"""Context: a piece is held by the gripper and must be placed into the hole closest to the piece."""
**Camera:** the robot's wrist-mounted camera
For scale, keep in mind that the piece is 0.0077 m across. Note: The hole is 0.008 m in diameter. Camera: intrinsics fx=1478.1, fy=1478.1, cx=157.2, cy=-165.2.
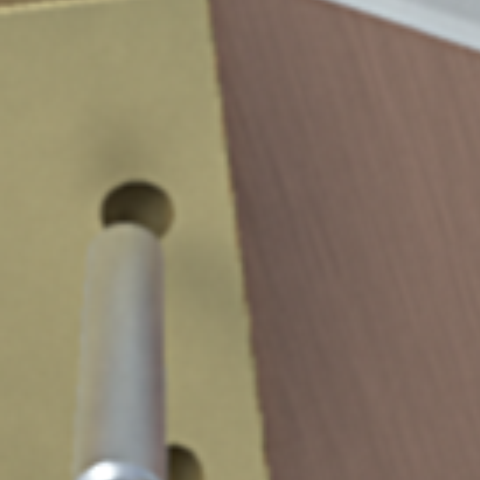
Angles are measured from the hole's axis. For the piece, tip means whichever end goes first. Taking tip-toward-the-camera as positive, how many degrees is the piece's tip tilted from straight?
2 degrees

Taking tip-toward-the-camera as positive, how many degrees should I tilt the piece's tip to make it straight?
-2 degrees

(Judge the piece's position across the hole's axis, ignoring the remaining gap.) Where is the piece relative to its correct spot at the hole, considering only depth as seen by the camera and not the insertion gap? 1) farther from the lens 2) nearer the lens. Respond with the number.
2

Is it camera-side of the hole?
Yes.

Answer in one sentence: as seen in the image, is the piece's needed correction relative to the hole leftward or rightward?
Its needed correction is rightward.

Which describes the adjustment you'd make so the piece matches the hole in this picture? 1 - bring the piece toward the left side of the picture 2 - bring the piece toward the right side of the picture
2
